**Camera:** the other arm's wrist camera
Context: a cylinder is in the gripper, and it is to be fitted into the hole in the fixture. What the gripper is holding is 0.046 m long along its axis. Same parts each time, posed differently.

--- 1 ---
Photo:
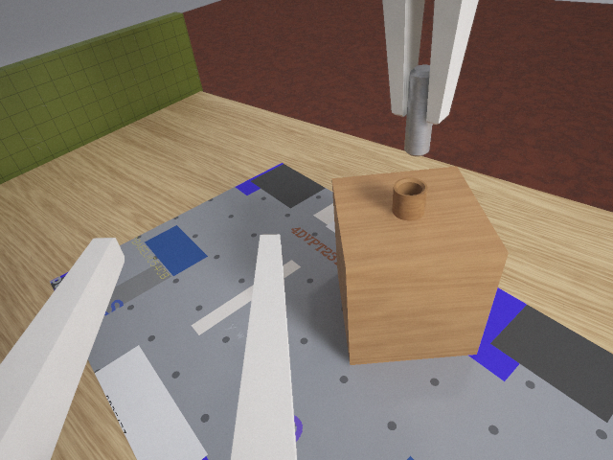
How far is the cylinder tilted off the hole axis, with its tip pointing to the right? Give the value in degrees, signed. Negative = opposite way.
0
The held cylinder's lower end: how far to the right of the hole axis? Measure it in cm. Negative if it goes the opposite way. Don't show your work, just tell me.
0.16
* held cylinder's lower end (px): (416, 152)
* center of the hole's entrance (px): (410, 186)
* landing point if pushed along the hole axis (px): (413, 183)

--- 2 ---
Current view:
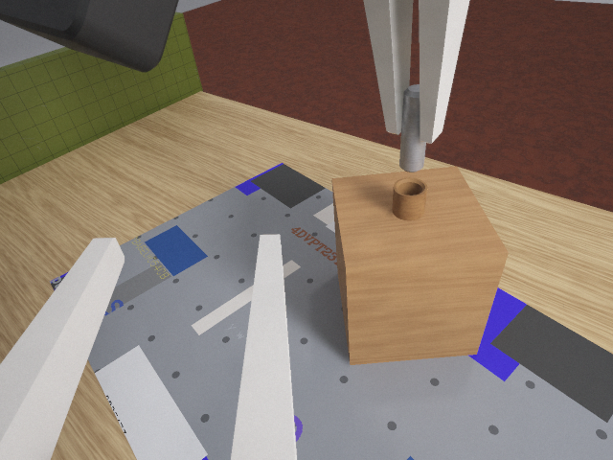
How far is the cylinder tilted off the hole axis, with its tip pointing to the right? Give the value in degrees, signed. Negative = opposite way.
0
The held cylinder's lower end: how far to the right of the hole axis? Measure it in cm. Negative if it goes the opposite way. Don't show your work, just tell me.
-0.04
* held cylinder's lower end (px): (411, 167)
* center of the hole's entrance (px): (410, 186)
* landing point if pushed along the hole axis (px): (409, 185)

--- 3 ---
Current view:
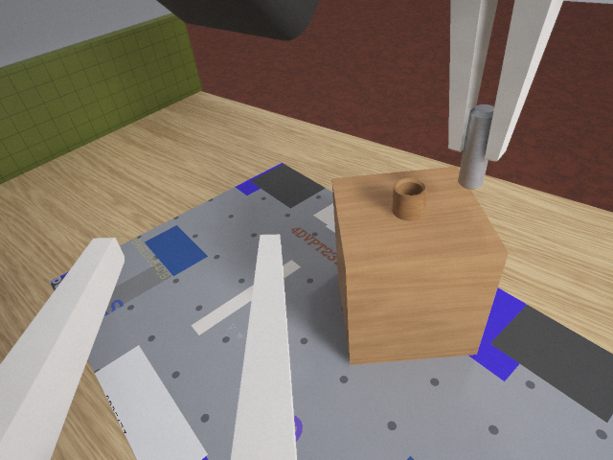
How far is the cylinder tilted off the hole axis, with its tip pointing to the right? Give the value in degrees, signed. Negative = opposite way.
0
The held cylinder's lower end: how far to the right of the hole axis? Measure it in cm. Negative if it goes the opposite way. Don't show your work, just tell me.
3.24
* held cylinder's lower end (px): (469, 184)
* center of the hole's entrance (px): (410, 186)
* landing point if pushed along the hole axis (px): (469, 184)

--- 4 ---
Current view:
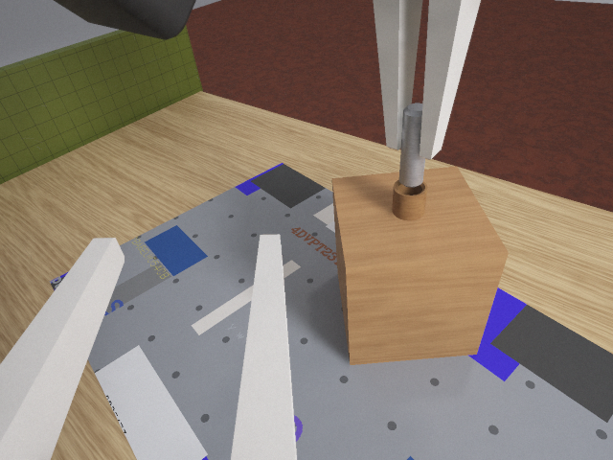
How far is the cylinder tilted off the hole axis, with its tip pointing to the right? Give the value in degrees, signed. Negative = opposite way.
0
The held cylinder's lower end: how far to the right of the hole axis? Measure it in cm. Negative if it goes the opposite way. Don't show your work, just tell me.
0.00
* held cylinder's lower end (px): (410, 182)
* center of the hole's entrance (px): (410, 186)
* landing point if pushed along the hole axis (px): (410, 186)

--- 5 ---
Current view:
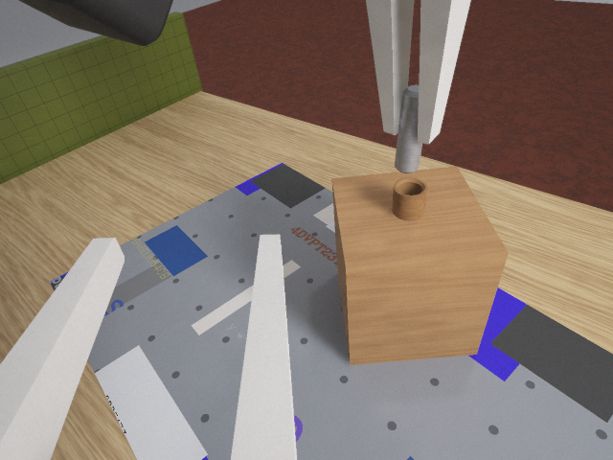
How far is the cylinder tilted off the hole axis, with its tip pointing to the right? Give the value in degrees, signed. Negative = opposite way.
-3
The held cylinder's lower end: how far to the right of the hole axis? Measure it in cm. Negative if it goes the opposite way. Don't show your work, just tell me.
-0.32
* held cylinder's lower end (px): (406, 169)
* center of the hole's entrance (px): (410, 186)
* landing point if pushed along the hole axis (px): (404, 186)
